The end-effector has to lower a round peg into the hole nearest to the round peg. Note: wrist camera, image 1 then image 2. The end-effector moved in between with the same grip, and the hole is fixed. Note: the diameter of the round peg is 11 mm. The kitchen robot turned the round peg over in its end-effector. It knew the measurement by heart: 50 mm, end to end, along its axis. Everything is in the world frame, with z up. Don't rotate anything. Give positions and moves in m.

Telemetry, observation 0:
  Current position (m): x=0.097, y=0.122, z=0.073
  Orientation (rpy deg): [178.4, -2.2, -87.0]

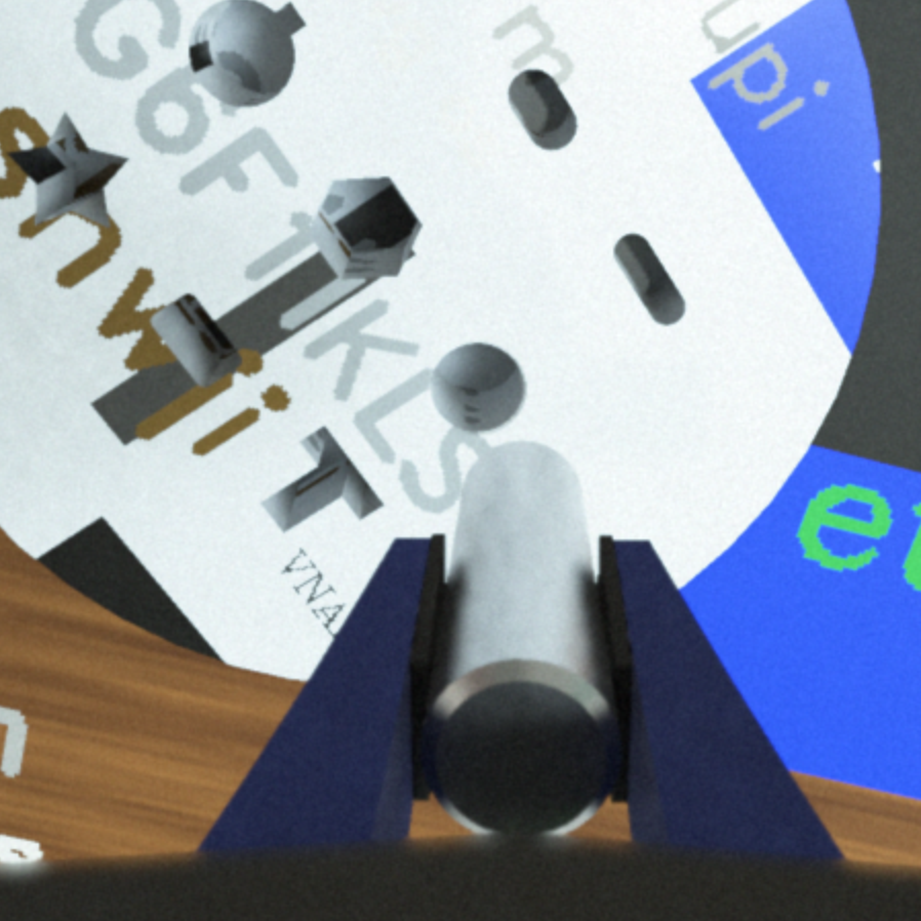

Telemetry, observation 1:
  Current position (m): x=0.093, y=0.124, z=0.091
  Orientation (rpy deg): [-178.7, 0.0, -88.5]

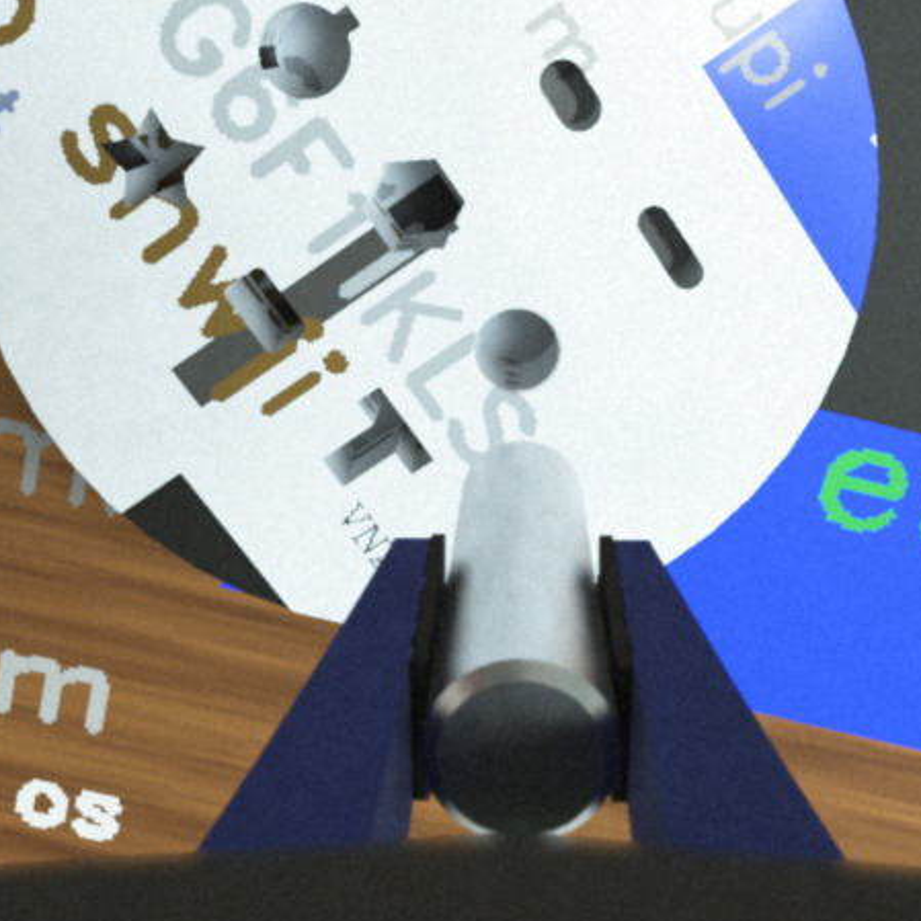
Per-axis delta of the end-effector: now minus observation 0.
x=-0.004, y=0.002, z=0.018
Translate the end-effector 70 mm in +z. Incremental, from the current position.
x=0.000, y=0.000, z=0.070
